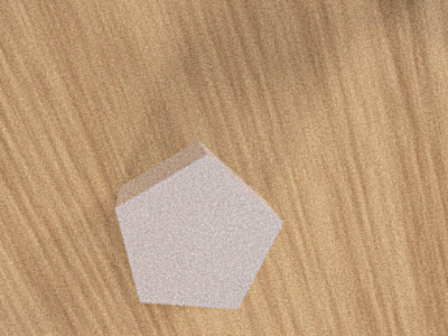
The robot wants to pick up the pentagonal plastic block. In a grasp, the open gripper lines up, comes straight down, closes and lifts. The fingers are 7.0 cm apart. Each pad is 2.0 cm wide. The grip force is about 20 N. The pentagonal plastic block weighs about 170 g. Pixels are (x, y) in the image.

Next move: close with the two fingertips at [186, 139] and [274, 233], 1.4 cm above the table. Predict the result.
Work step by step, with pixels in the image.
Way in: clear.
The fingers overlap it by 3.0 cm from their tips.
Width at the pads: 5.9 cm
Once gripped, the pads press on it about 20° from head-on.
Weight: about 170 g
Center of mass: [193, 227], 3.0 cm horizontally from the middle of where it's gripped
The pads can hold that.
Answer: It's held firmly, and lifts cleanly.
